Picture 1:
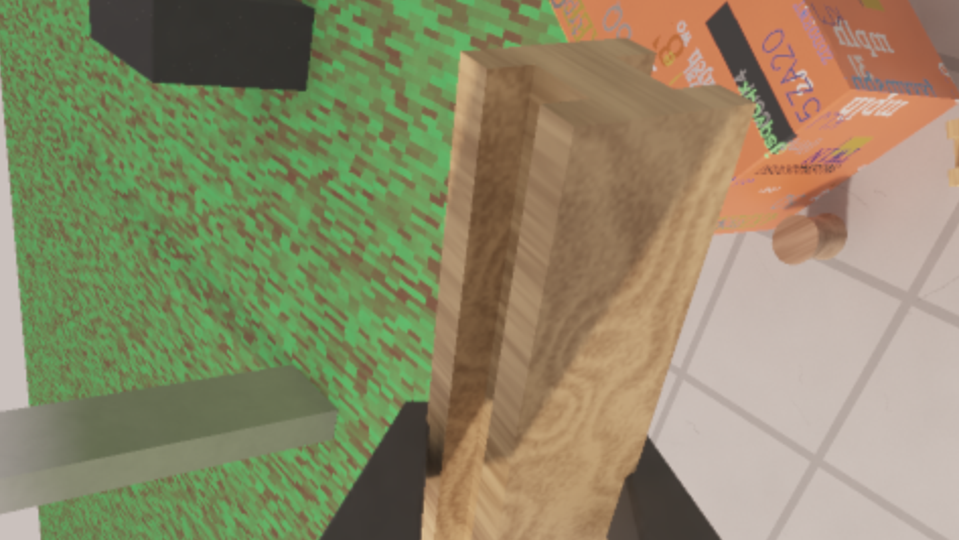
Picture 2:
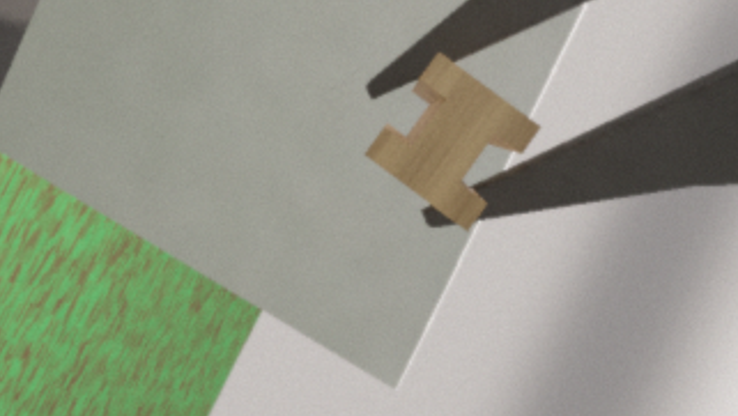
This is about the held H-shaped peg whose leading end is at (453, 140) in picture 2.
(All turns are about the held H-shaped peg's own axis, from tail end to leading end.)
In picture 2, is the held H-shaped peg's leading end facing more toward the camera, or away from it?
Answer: toward

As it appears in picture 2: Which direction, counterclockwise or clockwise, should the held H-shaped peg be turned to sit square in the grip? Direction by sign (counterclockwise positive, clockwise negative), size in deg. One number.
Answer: -29.3

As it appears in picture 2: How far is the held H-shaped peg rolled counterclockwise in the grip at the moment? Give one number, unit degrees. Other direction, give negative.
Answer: 29.3

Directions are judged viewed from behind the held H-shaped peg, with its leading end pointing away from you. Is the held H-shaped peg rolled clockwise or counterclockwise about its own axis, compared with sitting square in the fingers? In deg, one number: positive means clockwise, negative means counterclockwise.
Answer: 29.3
